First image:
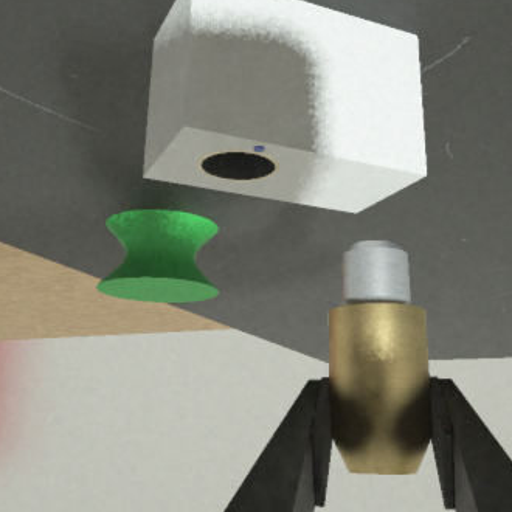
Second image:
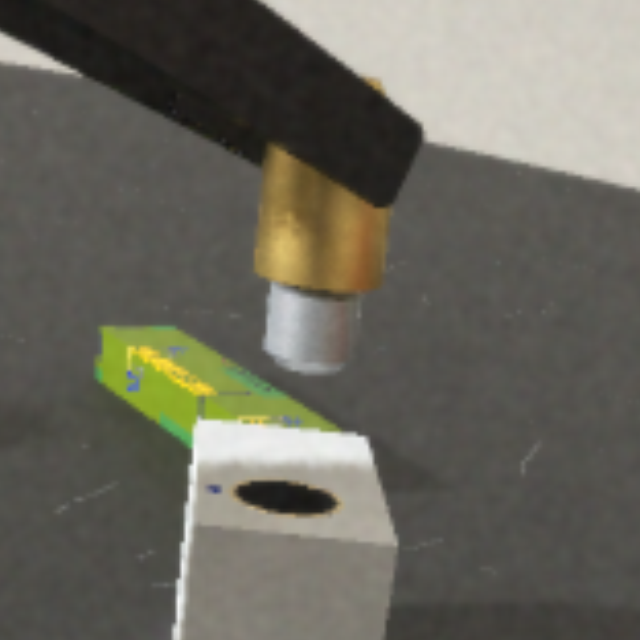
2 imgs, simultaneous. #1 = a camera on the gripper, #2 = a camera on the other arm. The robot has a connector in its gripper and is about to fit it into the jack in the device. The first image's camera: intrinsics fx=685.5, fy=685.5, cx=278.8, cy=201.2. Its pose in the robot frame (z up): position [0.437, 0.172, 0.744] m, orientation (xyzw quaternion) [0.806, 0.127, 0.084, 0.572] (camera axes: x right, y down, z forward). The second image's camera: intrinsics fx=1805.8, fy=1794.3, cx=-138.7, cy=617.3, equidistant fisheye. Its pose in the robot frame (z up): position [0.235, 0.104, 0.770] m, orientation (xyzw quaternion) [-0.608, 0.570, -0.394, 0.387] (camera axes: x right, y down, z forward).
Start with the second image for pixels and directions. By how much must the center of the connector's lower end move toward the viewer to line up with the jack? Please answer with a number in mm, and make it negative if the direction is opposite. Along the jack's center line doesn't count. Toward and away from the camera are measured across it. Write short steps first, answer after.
The second image: tip at (308, 365), jack at (286, 497)
The first image: tip at (374, 246), jack at (238, 166)
Let g be the gap along the axis, d the offset away from the second image's camera, and s the offset to the right in the second image
s ≈ 0.9 mm
In the second image it looks 20.6 mm out along the axis: 0.95 g + 0.31 d = 20.6
In the first image it looks 29.3 mm across the axis (right is positive): 0.9 d - 0.44 s = 29.3
Solving: g = 10.9 mm, d = 33.0 mm
Answer: +33.0
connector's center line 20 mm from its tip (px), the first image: (377, 341)
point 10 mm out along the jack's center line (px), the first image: (236, 215)
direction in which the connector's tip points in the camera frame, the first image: [0.01, -0.94, 0.33]
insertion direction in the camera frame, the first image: [0.01, -0.94, 0.33]
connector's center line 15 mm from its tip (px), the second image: (318, 270)
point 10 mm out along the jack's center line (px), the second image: (294, 428)
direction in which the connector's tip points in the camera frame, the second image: [-0.04, 0.92, 0.39]
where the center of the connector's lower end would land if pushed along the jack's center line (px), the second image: (300, 433)
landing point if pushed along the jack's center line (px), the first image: (372, 198)
